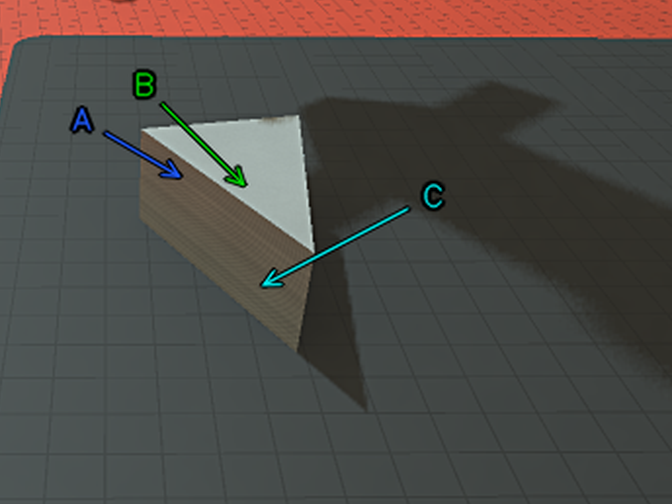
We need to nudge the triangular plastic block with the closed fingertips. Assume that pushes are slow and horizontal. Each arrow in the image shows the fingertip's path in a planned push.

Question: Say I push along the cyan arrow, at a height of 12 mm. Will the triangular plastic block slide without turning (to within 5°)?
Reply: No
